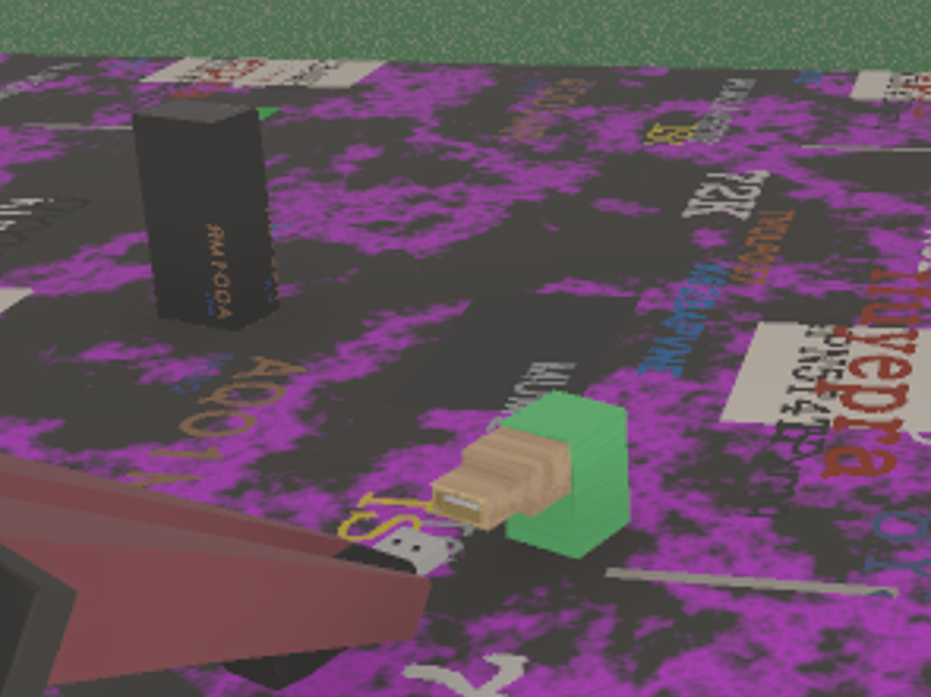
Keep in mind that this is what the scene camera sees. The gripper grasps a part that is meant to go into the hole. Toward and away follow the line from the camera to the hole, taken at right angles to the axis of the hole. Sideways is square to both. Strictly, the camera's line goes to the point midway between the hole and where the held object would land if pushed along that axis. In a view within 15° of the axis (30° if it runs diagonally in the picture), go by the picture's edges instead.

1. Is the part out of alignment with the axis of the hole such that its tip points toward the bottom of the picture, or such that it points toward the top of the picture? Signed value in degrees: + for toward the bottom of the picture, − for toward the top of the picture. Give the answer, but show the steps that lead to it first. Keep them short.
Tip at (425, 542)
30 mm back along its center line: (323, 612)
If it were straight, that would be at (323, 607)
The difference has a component of 4.6 px toward the bottom of the picture
At about 5.16 px/mm, that's 4.6 / 5.16 = 0.9 mm
Its back end leans asin(0.9 / 30) = 2° that way, so its tip points toward the top of the picture
Answer: -2
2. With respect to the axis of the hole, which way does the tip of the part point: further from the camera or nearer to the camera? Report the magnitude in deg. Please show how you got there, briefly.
If it were straight, the part would be seen about 50° from end-on
It's seen about 52° from end-on
Its back end leans 52 - 50 = 2° further from the camera, so its tip points nearer to the camera
Answer: 2 degrees nearer
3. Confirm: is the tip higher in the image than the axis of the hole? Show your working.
Tip at (425, 542), hole at (458, 507)
Gap along the axis ≈ 10.9 mm
Pushed straight in, it lands at (459, 520)
Its miss has a component of 11.7 px toward the bottom of the picture
Scale that way ≈ 4.71 px/mm
Offset = 11.7 / 4.71 = 2.5 mm
Answer: No
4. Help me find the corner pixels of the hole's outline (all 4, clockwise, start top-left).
(435, 490), (480, 504), (481, 524), (436, 510)
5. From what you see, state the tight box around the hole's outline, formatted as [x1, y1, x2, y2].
[435, 490, 481, 524]
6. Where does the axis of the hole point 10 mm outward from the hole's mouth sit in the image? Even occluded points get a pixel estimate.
(427, 527)
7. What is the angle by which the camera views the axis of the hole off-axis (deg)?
49
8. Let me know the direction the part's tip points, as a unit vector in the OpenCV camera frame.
[0.53, -0.32, 0.78]
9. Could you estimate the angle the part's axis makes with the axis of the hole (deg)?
2
